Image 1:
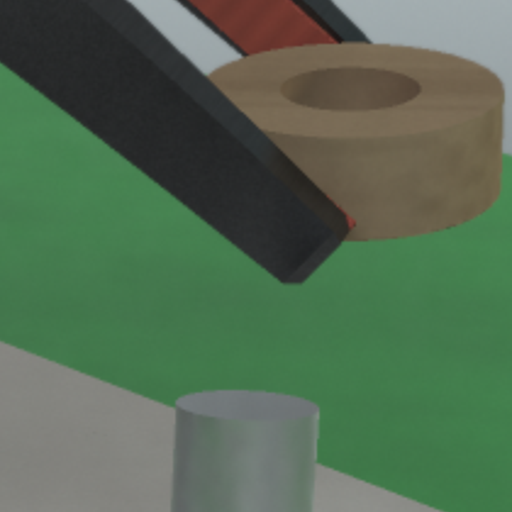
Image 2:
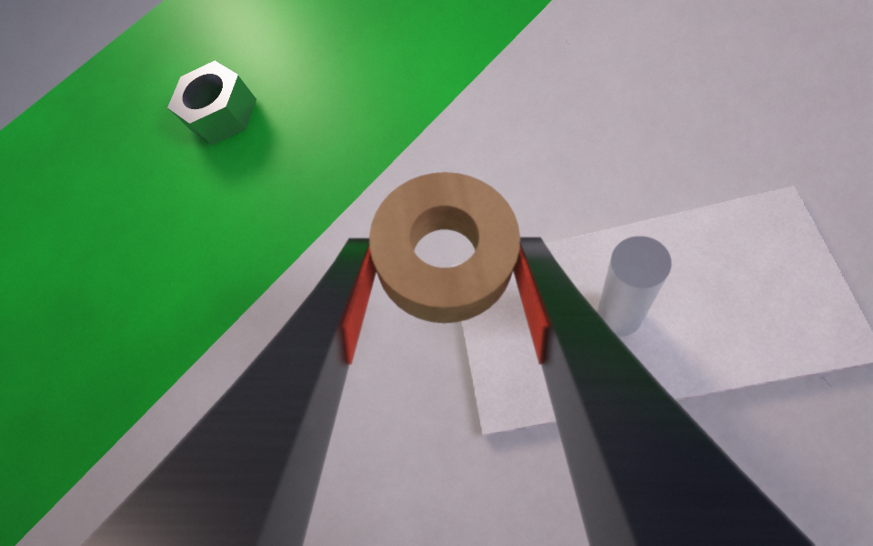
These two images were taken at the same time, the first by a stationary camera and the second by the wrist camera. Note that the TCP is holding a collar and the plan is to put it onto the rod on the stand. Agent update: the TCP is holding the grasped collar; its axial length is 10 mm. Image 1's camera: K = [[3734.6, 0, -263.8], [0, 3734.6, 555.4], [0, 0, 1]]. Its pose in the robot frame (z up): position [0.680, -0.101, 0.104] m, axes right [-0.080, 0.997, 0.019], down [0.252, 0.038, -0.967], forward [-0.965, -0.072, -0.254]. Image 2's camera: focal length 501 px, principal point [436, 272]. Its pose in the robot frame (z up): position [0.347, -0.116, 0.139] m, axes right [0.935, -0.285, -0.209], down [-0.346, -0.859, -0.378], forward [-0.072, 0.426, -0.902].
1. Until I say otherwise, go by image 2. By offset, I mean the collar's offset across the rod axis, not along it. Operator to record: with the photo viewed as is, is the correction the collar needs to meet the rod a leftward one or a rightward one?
Rightward
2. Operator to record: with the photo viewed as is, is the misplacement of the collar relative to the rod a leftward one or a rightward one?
Leftward
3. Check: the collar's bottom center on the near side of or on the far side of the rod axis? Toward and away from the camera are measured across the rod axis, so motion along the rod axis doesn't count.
Near side
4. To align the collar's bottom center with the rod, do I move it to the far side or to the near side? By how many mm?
3 mm to the far side
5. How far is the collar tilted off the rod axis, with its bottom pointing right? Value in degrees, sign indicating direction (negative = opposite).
-11
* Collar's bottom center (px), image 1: [348, 189]
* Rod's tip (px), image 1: [247, 405]
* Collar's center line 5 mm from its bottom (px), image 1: [349, 137]
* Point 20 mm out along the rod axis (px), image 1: [260, 161]
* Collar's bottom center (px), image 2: [444, 257]
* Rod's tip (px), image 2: [640, 261]
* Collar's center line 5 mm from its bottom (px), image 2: [444, 246]
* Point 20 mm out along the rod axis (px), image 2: [659, 214]
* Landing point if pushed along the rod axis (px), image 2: [455, 280]
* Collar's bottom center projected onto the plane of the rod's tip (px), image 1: [340, 322]
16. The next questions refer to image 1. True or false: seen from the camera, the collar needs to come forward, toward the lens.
True
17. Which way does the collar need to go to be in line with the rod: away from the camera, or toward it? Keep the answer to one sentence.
It needs to go toward the camera.
